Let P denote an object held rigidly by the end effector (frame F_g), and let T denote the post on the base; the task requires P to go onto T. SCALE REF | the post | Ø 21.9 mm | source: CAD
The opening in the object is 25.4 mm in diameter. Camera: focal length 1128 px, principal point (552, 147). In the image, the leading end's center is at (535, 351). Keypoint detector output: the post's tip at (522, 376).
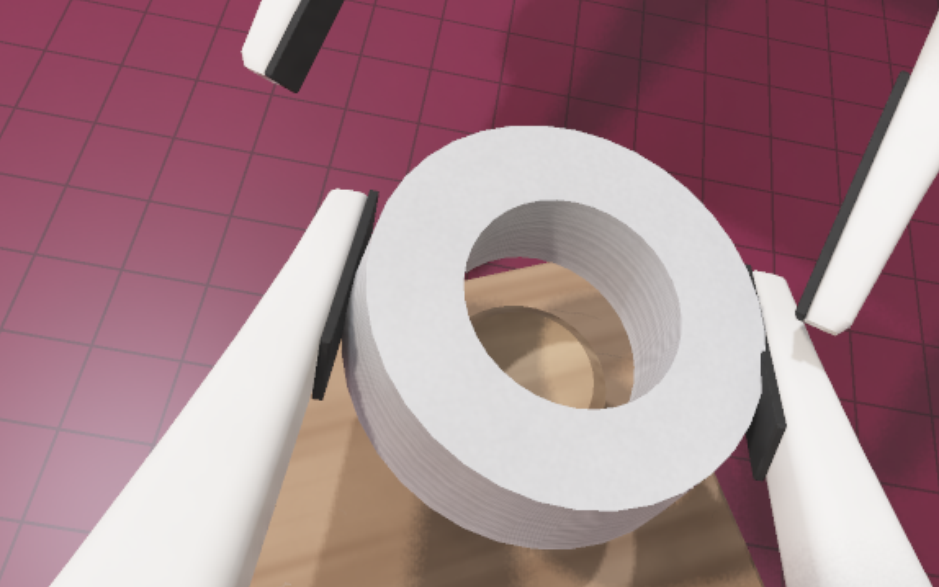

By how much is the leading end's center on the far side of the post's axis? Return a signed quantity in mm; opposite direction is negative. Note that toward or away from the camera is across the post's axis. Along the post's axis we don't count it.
0.0

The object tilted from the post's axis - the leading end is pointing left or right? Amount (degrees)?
Left, 9°

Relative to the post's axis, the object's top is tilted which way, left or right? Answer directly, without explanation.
Right
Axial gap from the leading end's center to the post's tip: 7.0 mm
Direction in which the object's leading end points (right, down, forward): [-0.33, 0.55, 0.76]
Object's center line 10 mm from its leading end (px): (564, 314)
